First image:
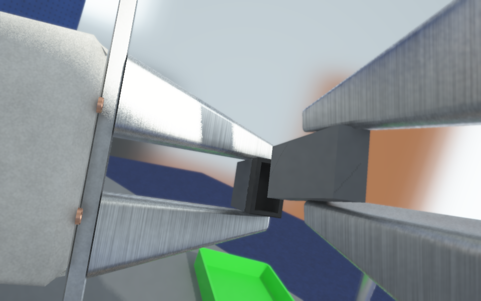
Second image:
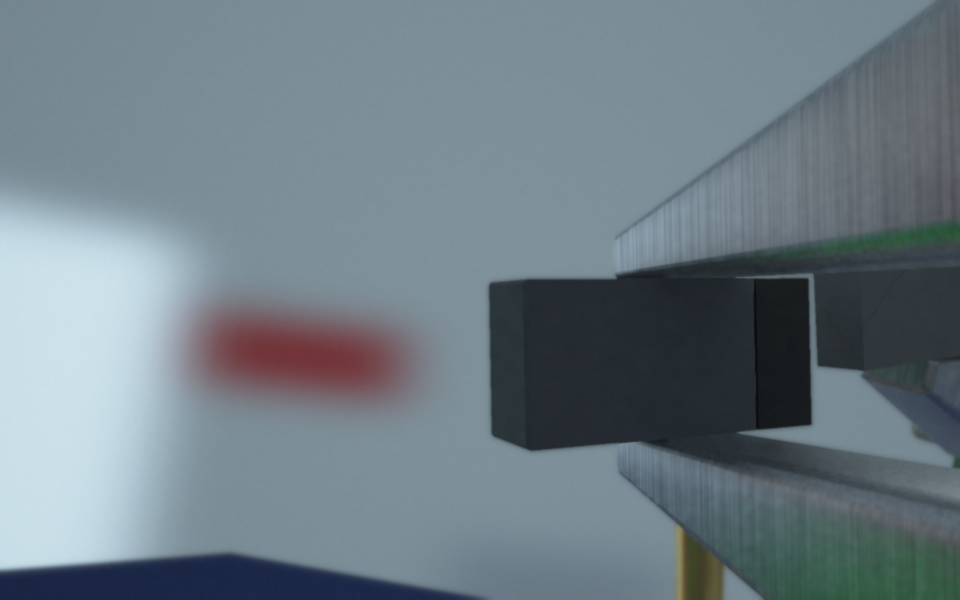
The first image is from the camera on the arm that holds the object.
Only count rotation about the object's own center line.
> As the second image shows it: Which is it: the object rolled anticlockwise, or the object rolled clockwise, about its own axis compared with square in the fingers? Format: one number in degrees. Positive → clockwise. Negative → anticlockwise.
-10
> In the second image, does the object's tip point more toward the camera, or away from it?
Toward
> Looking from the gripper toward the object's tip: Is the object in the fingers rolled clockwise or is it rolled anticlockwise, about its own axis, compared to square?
Clockwise
